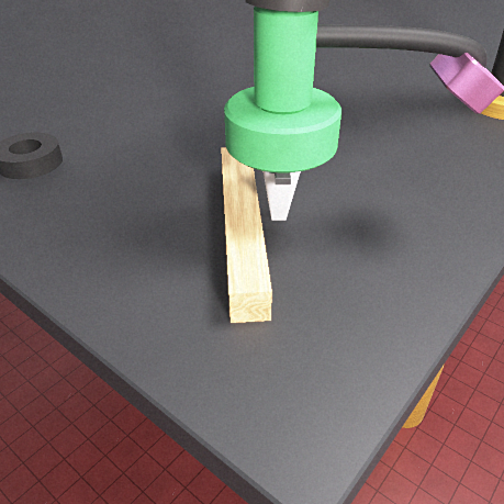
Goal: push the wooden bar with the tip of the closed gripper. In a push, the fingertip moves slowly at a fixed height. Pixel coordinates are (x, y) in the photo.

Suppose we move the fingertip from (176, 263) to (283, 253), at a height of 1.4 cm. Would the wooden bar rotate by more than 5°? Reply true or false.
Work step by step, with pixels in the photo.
In the photo, it goes mostly right.
The center of mass is at (242, 220).
The push's line passes below the center of mass.
Pushing right, below the center of mass, turns it counterclockwise.
Answer: true
